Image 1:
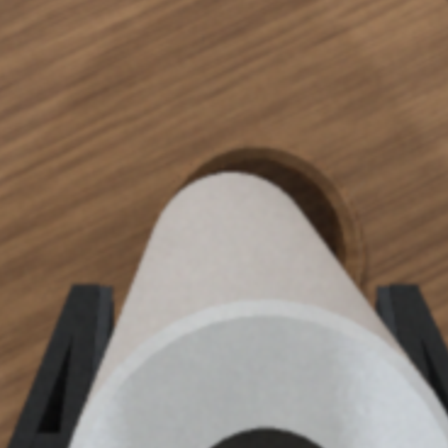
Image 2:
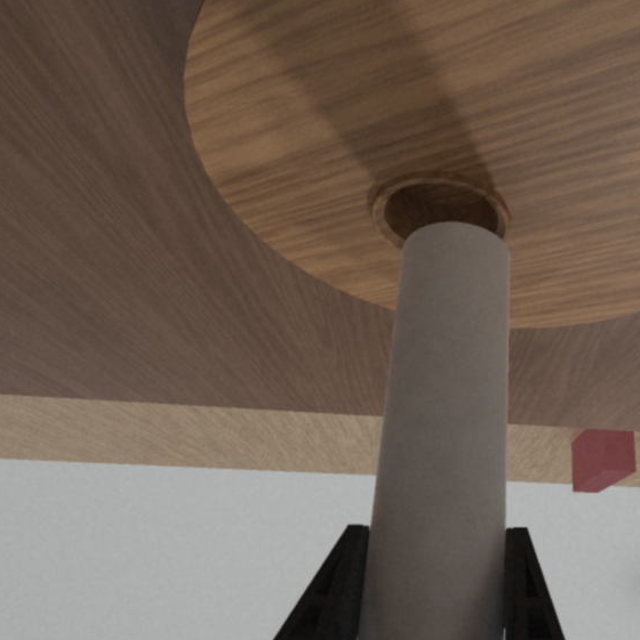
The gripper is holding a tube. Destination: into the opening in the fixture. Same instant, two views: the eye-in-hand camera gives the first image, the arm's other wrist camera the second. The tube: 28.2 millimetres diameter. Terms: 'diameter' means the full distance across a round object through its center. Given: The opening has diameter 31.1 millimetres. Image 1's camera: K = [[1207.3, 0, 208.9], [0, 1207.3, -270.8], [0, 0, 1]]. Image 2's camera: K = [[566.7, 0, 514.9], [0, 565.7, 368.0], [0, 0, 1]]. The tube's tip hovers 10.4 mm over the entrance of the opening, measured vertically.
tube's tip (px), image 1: (232, 262)
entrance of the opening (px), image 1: (258, 252)
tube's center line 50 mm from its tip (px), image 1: (239, 317)
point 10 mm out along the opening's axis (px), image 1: (260, 255)
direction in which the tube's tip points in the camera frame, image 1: [0.00, 0.28, 0.96]
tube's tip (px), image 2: (456, 257)
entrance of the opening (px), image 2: (441, 226)
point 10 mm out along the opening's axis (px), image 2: (438, 257)
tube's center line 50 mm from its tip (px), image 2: (445, 438)
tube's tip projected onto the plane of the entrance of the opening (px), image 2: (458, 224)
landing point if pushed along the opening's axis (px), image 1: (230, 258)
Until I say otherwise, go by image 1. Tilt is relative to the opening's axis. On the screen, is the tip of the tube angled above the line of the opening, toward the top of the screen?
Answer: Yes
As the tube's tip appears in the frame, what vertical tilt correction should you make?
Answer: Tip tilted down
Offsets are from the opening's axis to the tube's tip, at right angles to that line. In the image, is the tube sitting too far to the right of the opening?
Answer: No
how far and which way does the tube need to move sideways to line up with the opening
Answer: 4.9 mm right
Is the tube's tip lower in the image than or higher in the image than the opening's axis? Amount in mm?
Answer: lower, 1.0 mm
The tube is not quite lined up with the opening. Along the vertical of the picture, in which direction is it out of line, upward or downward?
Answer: Downward
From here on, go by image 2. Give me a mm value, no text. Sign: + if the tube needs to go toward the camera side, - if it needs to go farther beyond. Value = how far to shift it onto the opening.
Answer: -1.6
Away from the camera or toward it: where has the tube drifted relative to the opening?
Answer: Toward it
